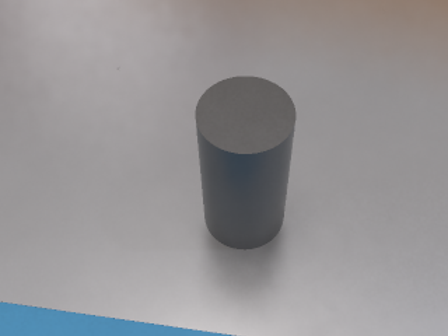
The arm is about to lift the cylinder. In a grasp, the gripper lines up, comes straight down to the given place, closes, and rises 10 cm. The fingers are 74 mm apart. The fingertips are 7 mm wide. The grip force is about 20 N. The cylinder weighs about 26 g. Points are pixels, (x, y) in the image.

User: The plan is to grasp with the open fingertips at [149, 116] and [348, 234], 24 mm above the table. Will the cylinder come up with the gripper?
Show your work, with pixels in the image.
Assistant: Way in: clear.
The fingers overlap it by 28 mm from their tips.
Width at the pads: 26 mm
Once gripped, the pads press on it head-on.
Weight: about 26 g
Center of mass: [244, 169], 0 mm horizontally from the middle of where it's gripped
The pads can hold that.
Answer: Yes
